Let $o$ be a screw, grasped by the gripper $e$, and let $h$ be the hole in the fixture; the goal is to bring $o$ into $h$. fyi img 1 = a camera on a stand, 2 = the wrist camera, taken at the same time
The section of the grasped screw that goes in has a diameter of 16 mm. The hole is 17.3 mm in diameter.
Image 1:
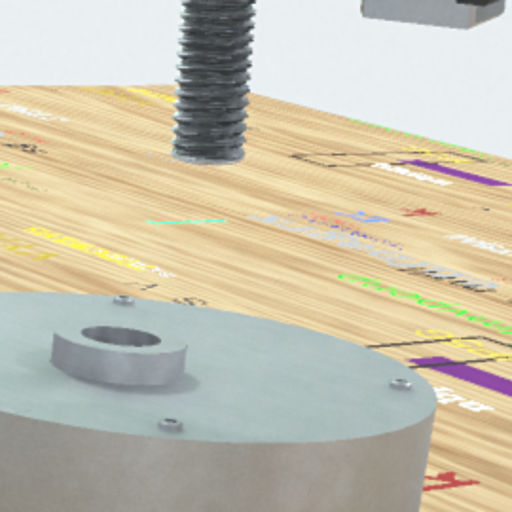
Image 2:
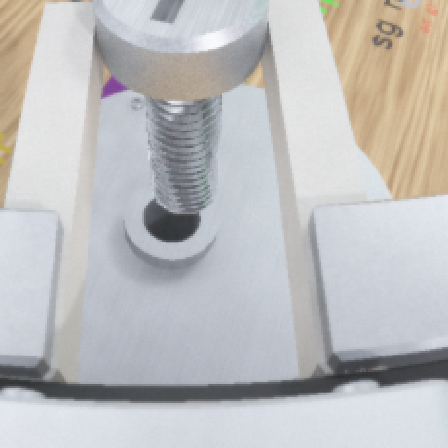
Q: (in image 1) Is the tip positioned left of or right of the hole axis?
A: right
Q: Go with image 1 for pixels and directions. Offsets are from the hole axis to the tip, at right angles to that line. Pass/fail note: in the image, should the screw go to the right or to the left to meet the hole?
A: To the left
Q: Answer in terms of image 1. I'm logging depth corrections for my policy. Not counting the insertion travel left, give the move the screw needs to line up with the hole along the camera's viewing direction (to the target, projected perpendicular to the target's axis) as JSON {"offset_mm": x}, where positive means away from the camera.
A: {"offset_mm": 4}
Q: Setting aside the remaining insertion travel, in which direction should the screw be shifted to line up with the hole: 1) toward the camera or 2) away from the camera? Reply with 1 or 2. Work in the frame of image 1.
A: 2
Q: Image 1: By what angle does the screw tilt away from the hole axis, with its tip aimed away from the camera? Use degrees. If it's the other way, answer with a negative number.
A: 3.2
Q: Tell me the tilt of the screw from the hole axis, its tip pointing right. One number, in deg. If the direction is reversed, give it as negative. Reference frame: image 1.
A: 3.1
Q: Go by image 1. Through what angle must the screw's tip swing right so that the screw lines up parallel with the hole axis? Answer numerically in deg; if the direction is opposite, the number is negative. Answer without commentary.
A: -3.1
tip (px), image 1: x=207, y=157
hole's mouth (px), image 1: x=120, y=336
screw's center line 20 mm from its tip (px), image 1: x=214, y=59
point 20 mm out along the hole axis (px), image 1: x=131, y=243
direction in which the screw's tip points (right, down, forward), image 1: [-0.04, 0.91, 0.40]
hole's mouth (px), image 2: x=171, y=217
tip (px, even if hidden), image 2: x=185, y=188
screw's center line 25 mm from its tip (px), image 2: x=183, y=123
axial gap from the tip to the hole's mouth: 40 mm
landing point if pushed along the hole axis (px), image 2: x=176, y=258
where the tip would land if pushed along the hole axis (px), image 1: x=182, y=347
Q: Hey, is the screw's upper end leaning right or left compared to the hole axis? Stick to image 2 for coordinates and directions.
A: left
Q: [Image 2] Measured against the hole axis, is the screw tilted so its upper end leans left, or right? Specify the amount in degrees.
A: 4.3° left
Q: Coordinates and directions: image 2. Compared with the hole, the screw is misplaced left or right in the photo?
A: Right
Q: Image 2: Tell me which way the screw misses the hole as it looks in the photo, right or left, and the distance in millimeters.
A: Right, 3 millimeters
